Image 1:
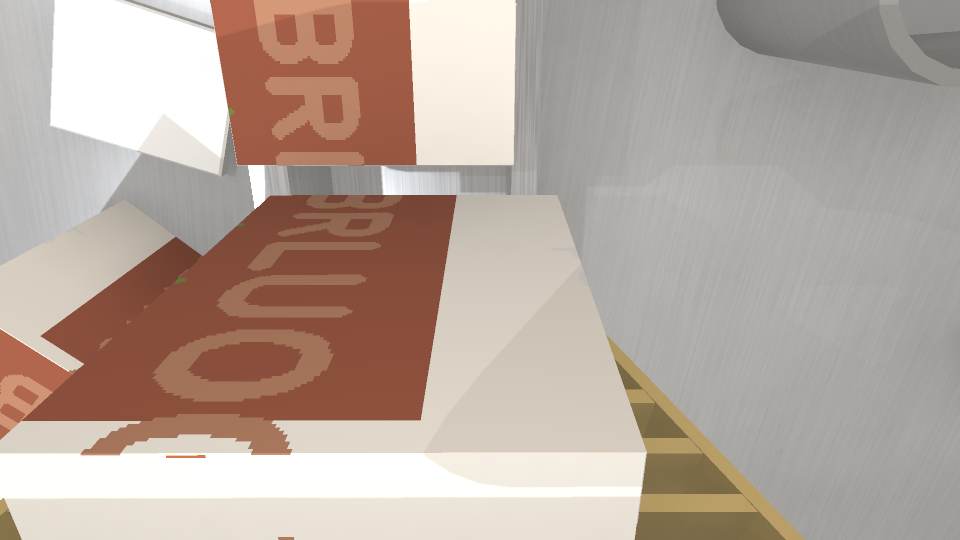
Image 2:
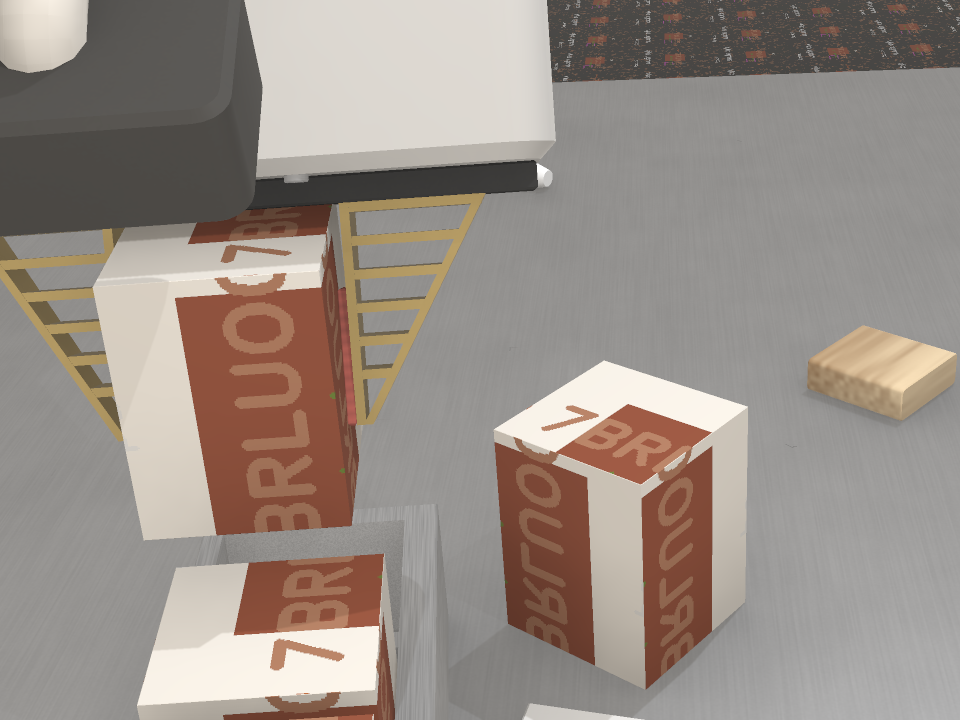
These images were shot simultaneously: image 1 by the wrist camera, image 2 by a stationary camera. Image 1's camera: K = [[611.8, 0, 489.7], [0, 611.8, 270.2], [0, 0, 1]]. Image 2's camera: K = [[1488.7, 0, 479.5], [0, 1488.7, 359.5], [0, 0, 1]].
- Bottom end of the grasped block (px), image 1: [420, 321]
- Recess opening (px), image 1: [405, 269]
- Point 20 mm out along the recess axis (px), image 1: [391, 311]
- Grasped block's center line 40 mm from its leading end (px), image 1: [383, 499]
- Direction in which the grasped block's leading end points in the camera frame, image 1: [0.00, -0.41, 0.91]
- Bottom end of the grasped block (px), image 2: [259, 479]
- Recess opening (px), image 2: [306, 579]
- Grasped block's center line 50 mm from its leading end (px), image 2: [227, 273]
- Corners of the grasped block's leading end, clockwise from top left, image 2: [178, 438], [362, 425], [351, 526], [143, 540]
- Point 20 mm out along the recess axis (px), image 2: [295, 506]
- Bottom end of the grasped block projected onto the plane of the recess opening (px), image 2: [277, 589]
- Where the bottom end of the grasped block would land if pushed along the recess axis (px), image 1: [435, 254]
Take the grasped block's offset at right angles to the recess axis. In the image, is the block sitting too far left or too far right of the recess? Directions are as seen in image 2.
Left
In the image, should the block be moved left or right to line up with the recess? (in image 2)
Right
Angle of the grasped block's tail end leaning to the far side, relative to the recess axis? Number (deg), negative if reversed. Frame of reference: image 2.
1
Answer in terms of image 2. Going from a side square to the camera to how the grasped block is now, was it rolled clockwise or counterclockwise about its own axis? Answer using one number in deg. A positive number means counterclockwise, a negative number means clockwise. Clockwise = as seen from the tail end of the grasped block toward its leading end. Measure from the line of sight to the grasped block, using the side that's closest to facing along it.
-11
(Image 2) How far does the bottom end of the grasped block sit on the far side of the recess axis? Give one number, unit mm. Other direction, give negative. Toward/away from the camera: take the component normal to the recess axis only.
-2.1
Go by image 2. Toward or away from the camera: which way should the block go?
Away from the camera
